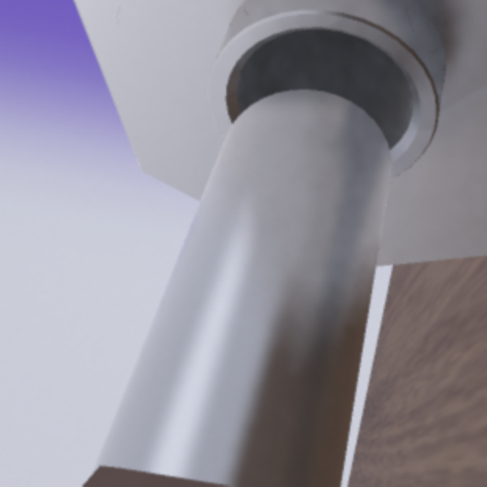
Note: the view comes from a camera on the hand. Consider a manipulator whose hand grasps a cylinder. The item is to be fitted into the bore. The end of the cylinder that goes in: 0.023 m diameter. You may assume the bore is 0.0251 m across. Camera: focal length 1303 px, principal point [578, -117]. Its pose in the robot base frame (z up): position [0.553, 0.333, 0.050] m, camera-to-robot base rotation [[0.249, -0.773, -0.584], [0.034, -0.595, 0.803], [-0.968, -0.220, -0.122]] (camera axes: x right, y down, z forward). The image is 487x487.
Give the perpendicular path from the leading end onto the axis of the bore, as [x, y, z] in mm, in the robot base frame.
[2.8, 0.4, -0.3]
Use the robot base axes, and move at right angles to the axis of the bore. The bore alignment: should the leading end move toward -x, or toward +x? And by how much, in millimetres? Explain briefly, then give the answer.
Move to the right ≈ 0.1 mm, along [-0.04, -0.01, -1.00]
Move further from the camera ≈ -2.8 mm, along [-0.99, -0.13, 0.04]
x: 0.1 × -0.04 + -2.8 × -0.99 = 2.8 mm
Answer: 2.8 mm +x
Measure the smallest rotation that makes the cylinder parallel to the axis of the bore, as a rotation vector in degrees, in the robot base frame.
[0, 0, -10]
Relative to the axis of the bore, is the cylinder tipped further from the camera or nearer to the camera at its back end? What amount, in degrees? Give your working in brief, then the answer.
If it were straight, the cylinder would be seen about 43° from end-on
It's seen about 32° from end-on
Its back end leans 43 - 32 = 11° nearer to the camera, so its leading end points further from the camera
Answer: 11 degrees nearer
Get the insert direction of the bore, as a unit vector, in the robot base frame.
[-0.13, 0.99, 0.00]
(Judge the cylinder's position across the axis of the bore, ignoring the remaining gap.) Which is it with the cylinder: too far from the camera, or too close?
Too far from the camera, 2.8 mm.
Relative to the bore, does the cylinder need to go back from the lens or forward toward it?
Forward toward the lens, 2.8 mm.
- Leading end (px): [307, 164]
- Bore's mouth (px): [323, 106]
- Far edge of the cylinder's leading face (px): [288, 234]
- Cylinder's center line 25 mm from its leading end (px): [275, 277]
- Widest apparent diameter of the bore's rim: 178 px
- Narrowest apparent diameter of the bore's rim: 137 px
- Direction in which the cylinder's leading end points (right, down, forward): [-0.05, -0.33, 0.94]
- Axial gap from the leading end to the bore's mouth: 9.2 mm
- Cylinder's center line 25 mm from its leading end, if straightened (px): [268, 305]
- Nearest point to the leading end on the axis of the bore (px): [312, 149]
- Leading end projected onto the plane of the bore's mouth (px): [318, 121]
